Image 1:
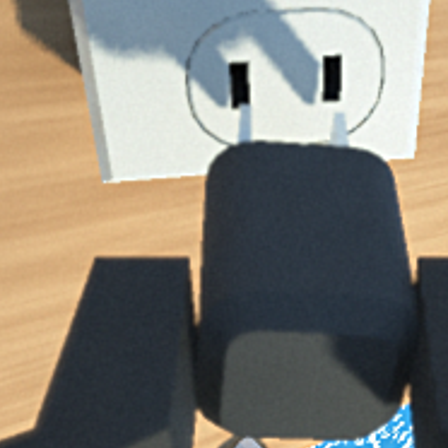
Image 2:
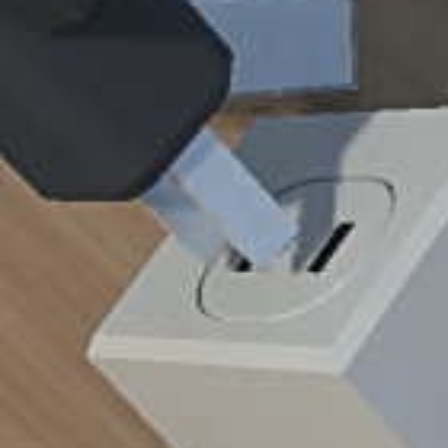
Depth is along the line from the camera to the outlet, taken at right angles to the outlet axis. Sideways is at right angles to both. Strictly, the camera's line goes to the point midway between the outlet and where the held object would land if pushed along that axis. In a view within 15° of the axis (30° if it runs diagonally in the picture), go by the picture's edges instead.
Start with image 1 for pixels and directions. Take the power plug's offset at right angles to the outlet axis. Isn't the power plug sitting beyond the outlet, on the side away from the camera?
Yes
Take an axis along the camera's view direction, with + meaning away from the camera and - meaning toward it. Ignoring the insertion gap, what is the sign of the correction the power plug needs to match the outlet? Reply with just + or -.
-
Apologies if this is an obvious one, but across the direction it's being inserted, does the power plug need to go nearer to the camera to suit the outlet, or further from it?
nearer
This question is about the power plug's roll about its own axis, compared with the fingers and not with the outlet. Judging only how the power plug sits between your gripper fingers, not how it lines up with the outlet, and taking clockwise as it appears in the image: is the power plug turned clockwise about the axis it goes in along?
Yes
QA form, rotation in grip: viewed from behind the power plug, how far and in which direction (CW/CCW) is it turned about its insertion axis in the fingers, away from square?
7° CW
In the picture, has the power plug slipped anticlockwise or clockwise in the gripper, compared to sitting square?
clockwise
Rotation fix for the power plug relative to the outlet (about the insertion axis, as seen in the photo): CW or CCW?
CCW
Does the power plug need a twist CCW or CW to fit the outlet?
It needs a 7° twist CCW.
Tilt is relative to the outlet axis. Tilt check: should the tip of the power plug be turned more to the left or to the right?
left
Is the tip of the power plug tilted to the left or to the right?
The tip is tilted to the right.
